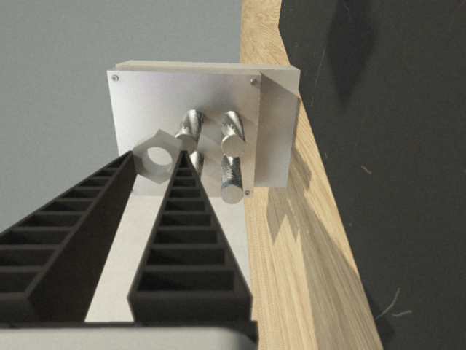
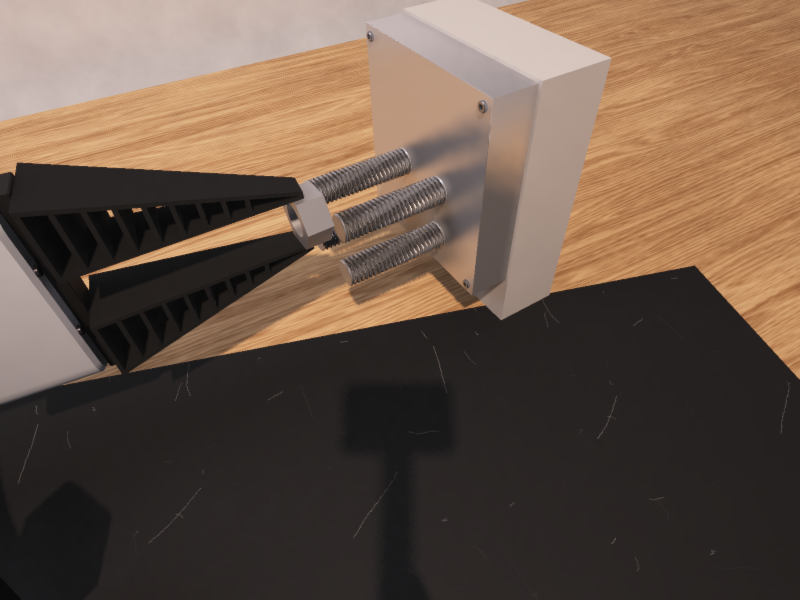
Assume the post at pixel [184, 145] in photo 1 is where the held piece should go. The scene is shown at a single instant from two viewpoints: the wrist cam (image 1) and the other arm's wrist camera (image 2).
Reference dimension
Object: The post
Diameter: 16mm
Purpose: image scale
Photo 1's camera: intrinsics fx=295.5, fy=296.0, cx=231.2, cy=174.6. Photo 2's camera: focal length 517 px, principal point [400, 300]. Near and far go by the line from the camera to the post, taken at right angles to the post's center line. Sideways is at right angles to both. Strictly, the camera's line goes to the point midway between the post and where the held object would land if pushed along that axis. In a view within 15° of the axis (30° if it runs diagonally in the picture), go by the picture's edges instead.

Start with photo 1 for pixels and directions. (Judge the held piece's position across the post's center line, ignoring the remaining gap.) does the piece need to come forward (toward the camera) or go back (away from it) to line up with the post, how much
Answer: forward, 7.5 mm

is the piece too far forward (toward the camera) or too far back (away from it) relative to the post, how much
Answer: too far back, 7.5 mm

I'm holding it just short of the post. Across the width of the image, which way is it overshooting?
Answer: To the left.

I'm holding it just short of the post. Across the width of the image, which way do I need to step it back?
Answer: To the right.

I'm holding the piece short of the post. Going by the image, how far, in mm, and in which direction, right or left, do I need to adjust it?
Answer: 10.5 mm, right
